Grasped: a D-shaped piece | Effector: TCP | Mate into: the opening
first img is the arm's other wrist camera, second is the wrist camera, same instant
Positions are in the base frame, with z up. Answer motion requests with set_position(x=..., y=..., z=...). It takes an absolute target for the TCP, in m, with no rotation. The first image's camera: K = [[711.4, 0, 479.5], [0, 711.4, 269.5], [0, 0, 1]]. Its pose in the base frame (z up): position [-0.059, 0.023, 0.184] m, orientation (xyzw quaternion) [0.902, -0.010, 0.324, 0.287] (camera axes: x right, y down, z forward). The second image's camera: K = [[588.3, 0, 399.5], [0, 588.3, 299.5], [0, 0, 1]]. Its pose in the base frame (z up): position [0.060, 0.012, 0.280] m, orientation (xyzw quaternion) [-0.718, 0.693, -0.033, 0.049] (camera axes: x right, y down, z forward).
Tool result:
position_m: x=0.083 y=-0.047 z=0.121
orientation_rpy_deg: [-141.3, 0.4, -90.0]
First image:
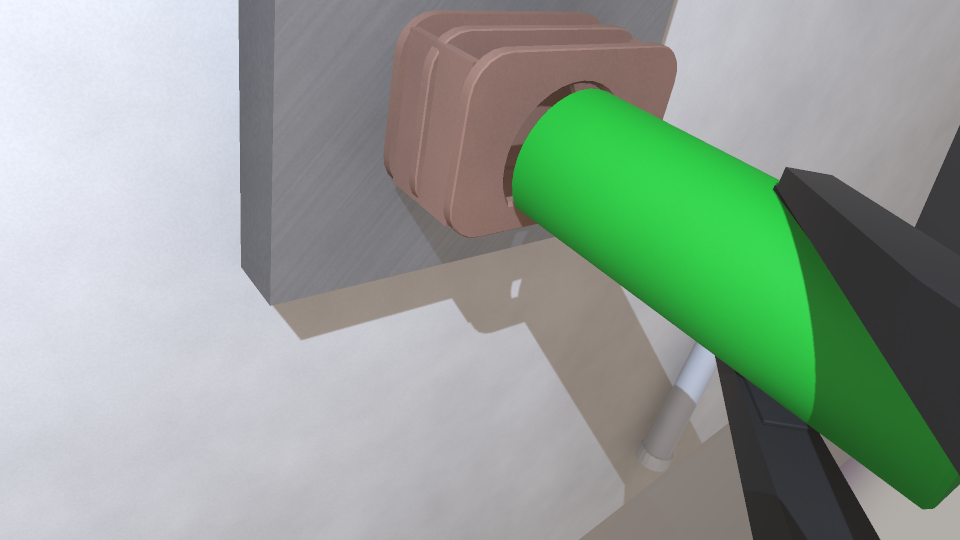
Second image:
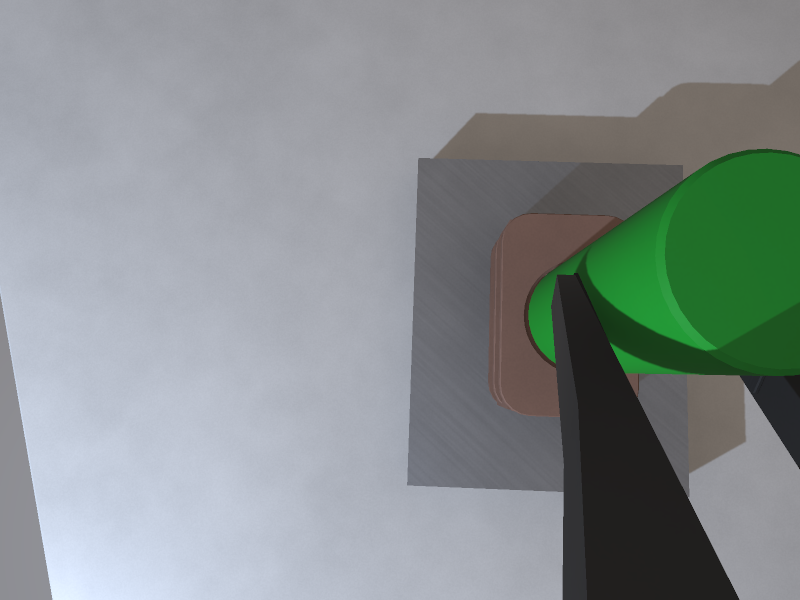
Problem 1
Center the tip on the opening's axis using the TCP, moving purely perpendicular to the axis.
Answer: set_position(x=0.083, y=-0.047, z=0.121)
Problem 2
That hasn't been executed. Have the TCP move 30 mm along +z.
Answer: set_position(x=0.083, y=-0.047, z=0.151)
